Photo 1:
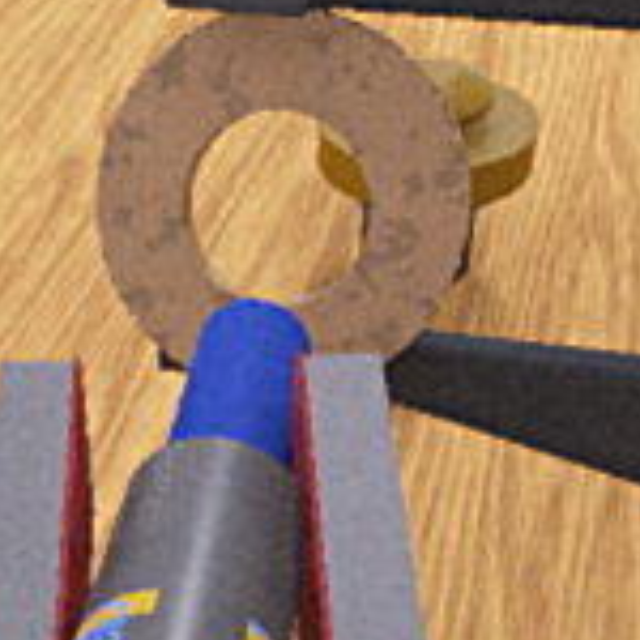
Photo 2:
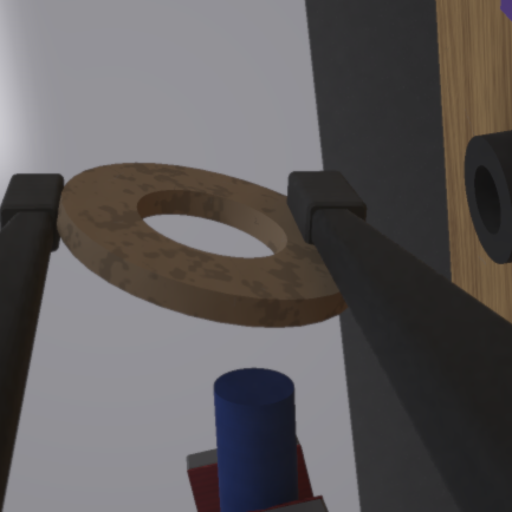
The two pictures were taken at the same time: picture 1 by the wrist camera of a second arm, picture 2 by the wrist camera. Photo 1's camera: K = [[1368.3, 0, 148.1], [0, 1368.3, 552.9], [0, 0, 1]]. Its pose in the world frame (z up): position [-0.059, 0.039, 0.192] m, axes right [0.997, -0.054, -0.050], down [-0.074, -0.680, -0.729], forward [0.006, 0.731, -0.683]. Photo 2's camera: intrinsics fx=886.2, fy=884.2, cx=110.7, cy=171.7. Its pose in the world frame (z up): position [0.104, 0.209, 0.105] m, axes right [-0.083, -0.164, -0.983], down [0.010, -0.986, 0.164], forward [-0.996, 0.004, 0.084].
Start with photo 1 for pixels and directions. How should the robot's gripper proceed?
Tilt the gripped collar's tail end 9.5 degrees left and 14.6 degrees towards the camera, pivoting on its leading end. Move the gripped collar 6.4 mm away from the camera. Then push it straight on.
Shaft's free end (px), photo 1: (254, 351)
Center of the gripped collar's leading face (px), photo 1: (274, 210)
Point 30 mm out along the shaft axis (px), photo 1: (280, 240)
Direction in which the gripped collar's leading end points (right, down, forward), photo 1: [-0.29, 0.35, -0.89]
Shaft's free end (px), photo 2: (253, 385)
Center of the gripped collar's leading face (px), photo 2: (205, 247)
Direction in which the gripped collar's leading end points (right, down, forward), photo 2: [-0.19, 0.92, 0.34]
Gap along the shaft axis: 24.4 mm
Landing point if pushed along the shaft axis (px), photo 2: (213, 386)
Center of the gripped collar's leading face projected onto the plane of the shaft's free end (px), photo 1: (251, 298)
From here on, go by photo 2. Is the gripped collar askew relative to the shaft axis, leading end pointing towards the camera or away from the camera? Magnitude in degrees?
Away, 5.6 degrees
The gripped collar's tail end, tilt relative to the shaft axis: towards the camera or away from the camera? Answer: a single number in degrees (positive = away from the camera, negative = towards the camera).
-5.6
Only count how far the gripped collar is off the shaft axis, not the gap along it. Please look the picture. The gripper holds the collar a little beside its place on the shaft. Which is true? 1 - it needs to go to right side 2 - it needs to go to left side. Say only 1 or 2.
1
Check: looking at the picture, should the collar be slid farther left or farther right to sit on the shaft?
Farther right
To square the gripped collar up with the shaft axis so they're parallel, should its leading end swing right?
Yes
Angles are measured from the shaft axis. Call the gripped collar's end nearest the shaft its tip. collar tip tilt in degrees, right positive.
-16.5
